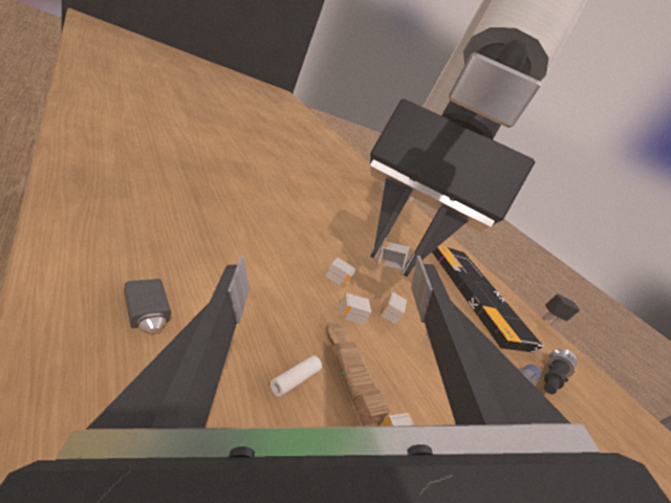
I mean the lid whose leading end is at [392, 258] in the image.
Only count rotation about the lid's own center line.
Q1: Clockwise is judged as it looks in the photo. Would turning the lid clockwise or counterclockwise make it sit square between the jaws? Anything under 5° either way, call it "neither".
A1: clockwise
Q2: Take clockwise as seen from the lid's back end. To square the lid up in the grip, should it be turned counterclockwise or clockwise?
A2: counterclockwise
